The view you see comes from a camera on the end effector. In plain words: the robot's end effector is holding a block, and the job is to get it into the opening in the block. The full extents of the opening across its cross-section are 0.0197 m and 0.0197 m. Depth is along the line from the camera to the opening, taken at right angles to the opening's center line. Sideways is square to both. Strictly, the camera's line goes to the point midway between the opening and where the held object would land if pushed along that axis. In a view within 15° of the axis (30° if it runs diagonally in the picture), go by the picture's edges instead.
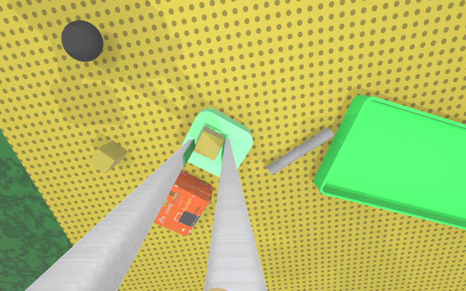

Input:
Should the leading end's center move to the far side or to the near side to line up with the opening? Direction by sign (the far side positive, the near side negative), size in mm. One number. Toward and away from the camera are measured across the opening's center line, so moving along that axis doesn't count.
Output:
1.0
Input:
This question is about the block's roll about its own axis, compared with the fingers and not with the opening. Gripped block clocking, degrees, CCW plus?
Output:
-29°
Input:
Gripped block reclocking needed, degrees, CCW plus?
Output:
+29°
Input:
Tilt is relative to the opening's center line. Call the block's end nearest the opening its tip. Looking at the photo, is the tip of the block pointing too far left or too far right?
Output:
It's pointing too far left.
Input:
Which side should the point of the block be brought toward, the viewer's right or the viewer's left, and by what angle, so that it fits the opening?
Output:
The viewer's right, 4°
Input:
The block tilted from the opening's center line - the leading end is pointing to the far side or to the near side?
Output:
Far side
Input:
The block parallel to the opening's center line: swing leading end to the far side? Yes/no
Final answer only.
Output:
No
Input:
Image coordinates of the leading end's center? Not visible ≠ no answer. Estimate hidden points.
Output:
[209, 139]
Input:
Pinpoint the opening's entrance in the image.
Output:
[211, 139]
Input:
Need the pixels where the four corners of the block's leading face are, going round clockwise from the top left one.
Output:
[204, 126], [222, 135], [213, 152], [195, 143]
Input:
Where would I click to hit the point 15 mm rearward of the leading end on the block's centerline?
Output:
[209, 143]
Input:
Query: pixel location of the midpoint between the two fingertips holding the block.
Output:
[209, 142]
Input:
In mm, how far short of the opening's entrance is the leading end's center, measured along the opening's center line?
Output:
Hard to tell at this size: roughly 0 to 5 mm. A closer look would settle it.
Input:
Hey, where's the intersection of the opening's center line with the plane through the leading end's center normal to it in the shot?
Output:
[210, 141]
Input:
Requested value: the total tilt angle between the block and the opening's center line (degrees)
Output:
9
